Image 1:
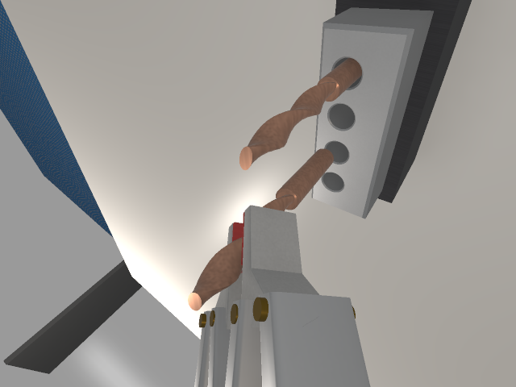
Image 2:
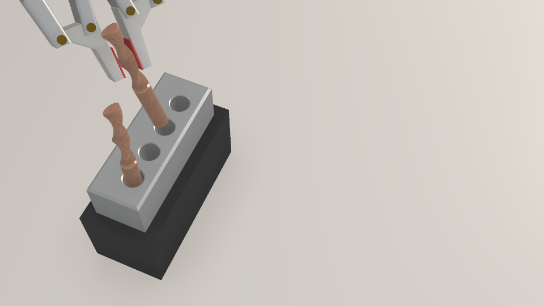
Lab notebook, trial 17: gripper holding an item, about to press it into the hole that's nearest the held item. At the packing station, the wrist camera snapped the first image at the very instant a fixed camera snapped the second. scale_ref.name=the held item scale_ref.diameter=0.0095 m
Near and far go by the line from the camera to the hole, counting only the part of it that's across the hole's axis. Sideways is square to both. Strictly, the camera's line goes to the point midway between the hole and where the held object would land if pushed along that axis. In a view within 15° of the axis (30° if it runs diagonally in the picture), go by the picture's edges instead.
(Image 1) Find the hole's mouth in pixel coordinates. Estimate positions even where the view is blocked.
[336, 152]

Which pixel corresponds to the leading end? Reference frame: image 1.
[324, 157]

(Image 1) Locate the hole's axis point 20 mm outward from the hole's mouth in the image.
[318, 174]

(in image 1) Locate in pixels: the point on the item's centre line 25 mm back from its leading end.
[303, 180]

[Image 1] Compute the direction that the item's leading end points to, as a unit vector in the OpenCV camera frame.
[0.52, -0.49, 0.70]

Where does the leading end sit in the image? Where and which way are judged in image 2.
[161, 121]

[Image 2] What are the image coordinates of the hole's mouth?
[164, 126]

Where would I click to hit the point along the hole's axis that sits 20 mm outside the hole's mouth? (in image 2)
[160, 107]

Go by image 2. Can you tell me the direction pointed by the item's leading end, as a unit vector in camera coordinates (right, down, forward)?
[0.11, 0.43, 0.90]

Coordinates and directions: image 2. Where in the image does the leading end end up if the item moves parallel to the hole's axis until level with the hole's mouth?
[163, 132]

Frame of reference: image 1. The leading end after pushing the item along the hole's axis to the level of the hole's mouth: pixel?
[335, 145]

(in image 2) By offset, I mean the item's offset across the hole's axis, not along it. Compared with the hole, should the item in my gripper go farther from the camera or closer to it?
It should go farther from the camera.

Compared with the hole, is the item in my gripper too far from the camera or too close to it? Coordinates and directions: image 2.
It's too close to the camera.

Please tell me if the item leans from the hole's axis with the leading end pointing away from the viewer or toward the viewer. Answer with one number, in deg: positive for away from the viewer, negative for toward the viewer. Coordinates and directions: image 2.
4

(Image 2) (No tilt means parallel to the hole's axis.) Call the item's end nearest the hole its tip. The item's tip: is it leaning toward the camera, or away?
away

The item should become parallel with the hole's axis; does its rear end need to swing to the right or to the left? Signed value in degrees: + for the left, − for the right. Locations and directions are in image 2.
-9
